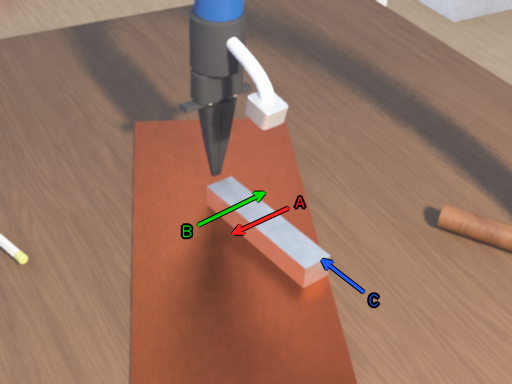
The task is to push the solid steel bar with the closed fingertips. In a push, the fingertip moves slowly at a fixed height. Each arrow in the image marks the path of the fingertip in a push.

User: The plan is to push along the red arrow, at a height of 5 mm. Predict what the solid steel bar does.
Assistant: It slides, and turns counterclockwise by about 30° (seen from above).
